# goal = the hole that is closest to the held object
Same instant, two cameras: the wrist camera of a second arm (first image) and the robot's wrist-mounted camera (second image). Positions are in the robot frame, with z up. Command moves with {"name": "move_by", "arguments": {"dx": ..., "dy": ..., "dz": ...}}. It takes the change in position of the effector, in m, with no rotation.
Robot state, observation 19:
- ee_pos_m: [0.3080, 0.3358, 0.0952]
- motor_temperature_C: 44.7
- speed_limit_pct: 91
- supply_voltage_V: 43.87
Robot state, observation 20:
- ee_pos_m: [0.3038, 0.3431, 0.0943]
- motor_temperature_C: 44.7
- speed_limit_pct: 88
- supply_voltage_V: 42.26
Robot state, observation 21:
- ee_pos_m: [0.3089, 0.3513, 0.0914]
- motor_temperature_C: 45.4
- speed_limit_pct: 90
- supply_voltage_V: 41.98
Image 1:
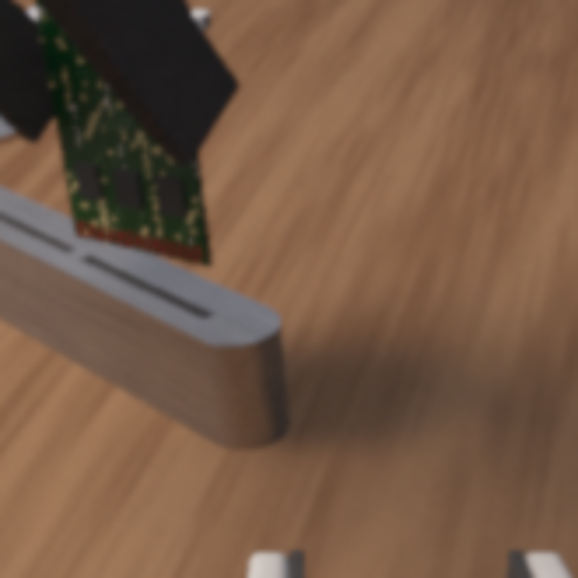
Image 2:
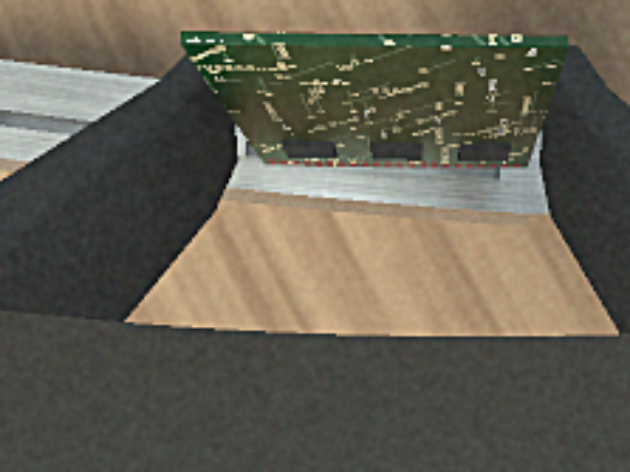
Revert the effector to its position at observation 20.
{"name": "move_by", "arguments": {"dx": -0.0051, "dy": -0.0082, "dz": 0.0029}}
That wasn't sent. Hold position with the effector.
{"name": "move_by", "arguments": {"dx": 0.0000, "dy": 0.0000, "dz": 0.0000}}
